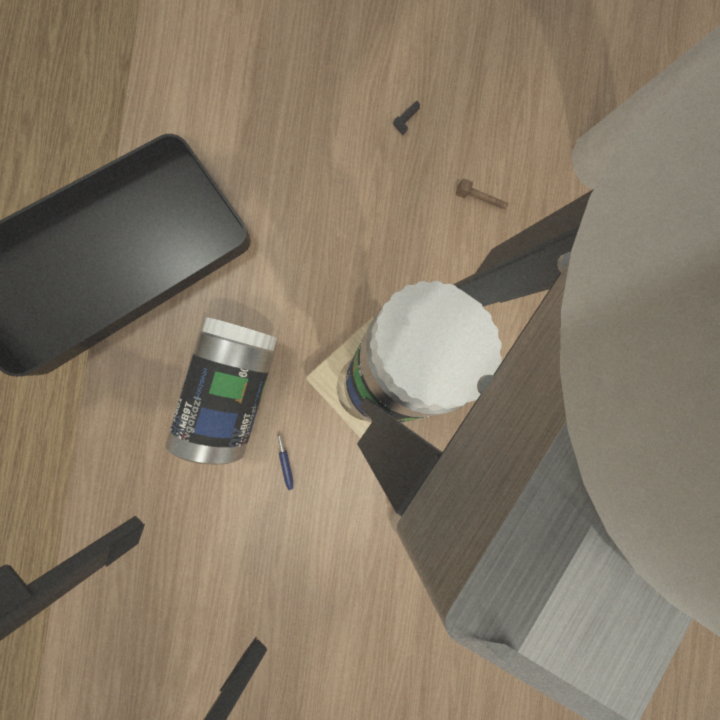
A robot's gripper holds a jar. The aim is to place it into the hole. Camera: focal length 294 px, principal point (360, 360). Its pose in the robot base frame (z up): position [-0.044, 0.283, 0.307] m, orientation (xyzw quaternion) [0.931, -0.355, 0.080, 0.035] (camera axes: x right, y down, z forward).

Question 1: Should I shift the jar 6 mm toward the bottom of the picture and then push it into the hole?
Not yet. Tilt the jar's rear end 16° toward the bottom of the picture, pivoting on its leading end. Then make that move, and push it straight in.
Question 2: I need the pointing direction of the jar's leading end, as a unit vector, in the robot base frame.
[-0.18, -0.21, -0.96]
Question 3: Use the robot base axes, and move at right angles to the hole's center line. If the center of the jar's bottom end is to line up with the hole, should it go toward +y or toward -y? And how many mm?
5 mm -y
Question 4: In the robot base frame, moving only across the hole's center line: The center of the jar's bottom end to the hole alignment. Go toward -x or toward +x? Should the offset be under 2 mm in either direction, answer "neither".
-x
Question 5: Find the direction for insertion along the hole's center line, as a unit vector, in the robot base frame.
[0.00, 0.00, -1.00]
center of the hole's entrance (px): (370, 386)
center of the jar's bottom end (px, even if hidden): (382, 385)
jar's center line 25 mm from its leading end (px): (390, 379)
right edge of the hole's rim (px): (403, 386)
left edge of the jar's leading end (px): (346, 386)
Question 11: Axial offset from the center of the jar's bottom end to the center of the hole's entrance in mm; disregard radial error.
Unclear when looking along the axis: about 29 to 59 mm. A side view would help.
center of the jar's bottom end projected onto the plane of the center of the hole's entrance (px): (370, 380)
